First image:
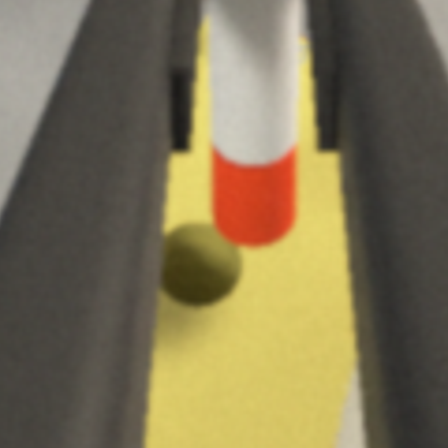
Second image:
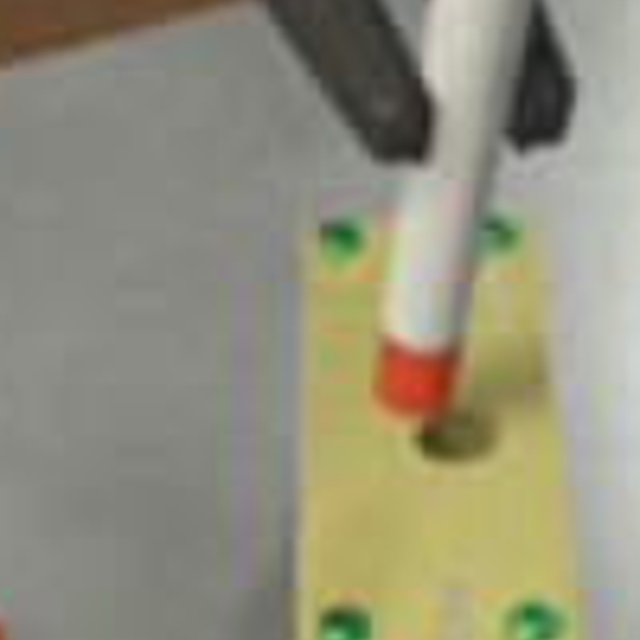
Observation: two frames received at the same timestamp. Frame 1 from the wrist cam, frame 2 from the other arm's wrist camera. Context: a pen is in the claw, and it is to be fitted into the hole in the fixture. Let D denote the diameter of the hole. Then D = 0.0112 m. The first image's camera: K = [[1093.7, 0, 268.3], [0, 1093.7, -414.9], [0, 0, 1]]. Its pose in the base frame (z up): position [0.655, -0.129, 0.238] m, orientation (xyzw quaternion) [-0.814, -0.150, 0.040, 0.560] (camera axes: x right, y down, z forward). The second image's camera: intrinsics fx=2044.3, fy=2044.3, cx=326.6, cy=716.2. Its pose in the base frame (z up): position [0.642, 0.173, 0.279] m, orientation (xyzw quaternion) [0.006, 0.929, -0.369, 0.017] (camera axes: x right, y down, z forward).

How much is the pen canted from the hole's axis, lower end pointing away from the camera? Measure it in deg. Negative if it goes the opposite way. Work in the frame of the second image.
5

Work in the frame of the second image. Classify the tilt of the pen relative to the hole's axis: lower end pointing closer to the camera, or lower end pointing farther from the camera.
Farther

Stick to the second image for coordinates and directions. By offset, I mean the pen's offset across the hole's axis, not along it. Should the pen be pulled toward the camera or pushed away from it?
pushed

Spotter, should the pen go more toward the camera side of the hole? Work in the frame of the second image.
No

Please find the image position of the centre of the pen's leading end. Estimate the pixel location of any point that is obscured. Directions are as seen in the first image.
[254, 219]

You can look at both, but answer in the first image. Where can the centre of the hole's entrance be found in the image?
[197, 262]

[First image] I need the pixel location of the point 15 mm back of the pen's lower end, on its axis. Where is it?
[254, 114]

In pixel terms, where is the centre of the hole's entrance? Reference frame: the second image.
[457, 437]

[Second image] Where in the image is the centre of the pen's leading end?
[411, 396]

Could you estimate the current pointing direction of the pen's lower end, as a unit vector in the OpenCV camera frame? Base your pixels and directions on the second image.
[-0.10, 0.61, 0.78]

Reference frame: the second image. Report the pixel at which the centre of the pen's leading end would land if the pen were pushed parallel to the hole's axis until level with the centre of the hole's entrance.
[411, 447]

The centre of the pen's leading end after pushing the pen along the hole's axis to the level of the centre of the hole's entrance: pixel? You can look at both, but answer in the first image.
[247, 266]
